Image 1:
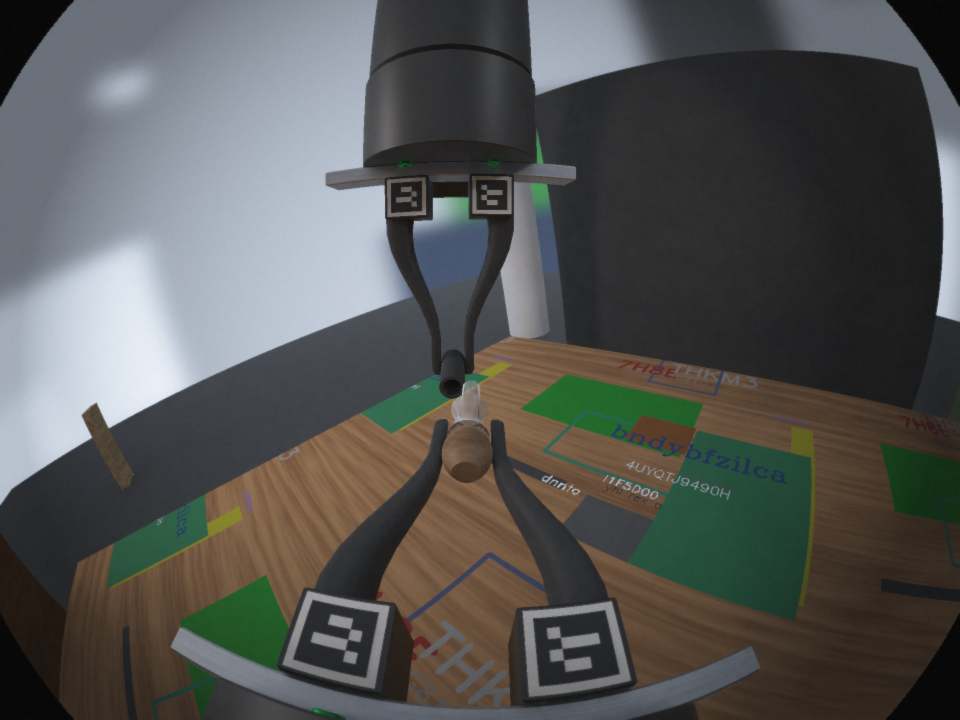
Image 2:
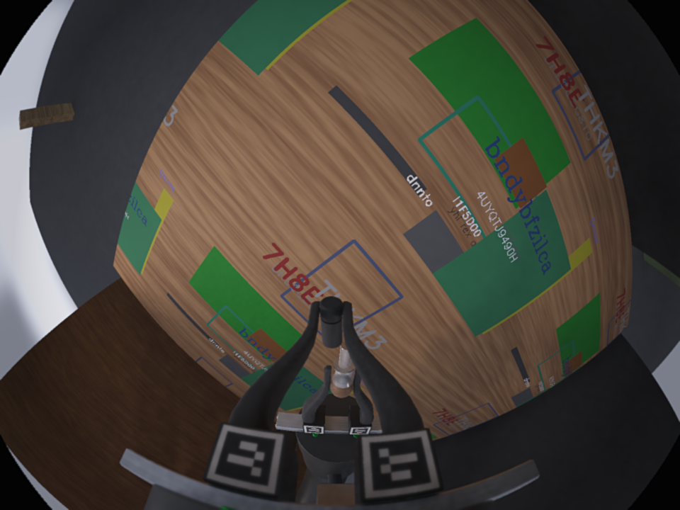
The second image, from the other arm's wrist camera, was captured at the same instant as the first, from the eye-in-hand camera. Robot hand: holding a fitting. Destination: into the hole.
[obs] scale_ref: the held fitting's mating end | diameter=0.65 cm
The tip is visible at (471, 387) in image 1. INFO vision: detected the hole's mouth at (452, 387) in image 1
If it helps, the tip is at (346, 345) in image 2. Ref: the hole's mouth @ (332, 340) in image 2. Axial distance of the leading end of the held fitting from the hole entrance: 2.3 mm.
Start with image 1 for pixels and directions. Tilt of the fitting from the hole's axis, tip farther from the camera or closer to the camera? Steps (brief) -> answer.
If it were straight, the fitting would be seen about 31° from end-on
It's seen about 29° from end-on
Its rear end leans 31 - 29 = 2° closer to the camera, so its tip points farther from the camera
Answer: Farther
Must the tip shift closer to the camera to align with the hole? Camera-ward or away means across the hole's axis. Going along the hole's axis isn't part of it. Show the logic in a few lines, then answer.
Image 1: tip at (471, 387), hole at (452, 387)
Image 2: tip at (346, 345), hole at (332, 340)
Let g be the gap along the axis, d the offset away from image 1's camera, and s the offset to the right in image 1
s ≈ 7.5 mm
In image 1 it looks -0.5 mm out along the axis: 0.52 g + 0.85 d - 0.05 s = -0.5
In image 2 it looks 2.9 mm out along the axis: 0.65 g - 0.76 d + 0.03 s = 2.9
Solving: g = 2.3 mm, d = -1.6 mm
Answer: No
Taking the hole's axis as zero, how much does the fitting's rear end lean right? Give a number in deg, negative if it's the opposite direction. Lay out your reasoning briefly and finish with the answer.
Tip at (471, 387)
30 mm back along its center line: (468, 433)
If it were straight, that would be at (474, 436)
The difference has a component of 5.8 px left
At about 3.22 px/mm, that's 5.8 / 3.22 = 1.8 mm
Its rear end leans asin(1.8 / 30) = 3° that way, so its tip points right
Answer: -3
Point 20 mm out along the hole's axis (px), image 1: (451, 417)
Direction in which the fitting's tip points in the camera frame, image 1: [0.01, -0.41, 0.91]
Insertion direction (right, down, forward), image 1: [-0.05, -0.44, 0.89]
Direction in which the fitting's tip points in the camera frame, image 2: [0.06, -0.89, -0.45]
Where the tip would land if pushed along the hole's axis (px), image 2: (347, 342)
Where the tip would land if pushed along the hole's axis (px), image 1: (471, 384)
